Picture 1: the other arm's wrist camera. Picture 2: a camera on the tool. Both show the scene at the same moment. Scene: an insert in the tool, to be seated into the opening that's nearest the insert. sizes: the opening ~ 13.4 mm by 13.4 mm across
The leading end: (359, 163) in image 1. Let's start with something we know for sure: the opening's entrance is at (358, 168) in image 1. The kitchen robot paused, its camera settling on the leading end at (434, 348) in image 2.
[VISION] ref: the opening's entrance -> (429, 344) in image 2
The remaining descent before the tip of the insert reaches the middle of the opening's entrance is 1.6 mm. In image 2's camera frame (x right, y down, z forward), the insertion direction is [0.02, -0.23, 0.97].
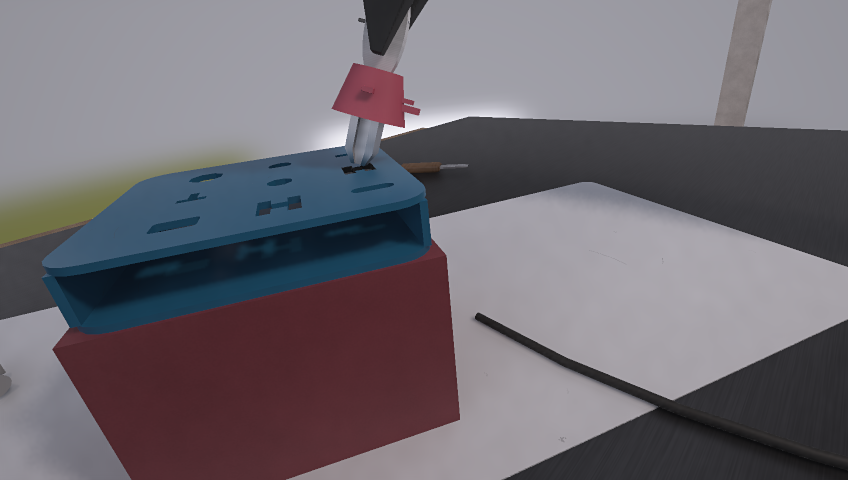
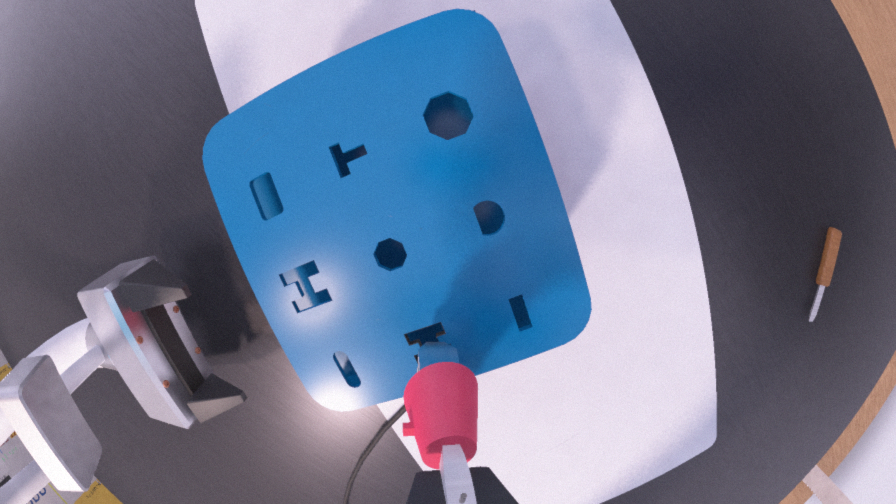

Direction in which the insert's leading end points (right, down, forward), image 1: [-0.25, 0.92, 0.30]
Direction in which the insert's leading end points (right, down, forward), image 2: [-0.12, -0.53, 0.84]
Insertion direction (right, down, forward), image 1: [0.10, 0.90, 0.42]
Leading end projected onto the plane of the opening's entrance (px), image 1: (359, 167)
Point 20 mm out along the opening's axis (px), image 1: (350, 123)
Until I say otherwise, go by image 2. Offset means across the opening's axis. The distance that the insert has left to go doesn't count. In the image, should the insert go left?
Yes
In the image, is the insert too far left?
No
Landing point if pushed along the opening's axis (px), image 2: (434, 345)
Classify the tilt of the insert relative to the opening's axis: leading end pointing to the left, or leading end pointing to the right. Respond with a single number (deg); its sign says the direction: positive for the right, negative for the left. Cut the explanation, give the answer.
-10
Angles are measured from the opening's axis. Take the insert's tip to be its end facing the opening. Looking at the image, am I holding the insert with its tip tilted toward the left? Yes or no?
Yes
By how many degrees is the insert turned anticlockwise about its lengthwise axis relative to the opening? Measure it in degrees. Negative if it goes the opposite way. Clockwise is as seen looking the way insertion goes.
-25
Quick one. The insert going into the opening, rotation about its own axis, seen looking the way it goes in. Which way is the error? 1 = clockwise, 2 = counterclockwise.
1
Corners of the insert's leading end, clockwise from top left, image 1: (350, 162), (354, 161), (367, 164), (364, 166)
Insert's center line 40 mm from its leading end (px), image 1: (378, 71)
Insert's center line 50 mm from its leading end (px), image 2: (453, 484)
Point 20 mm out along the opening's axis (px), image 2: (425, 375)
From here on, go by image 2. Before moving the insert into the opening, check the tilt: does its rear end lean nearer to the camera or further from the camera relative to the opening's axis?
Further
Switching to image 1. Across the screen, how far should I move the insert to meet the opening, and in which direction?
0.8 mm to the left
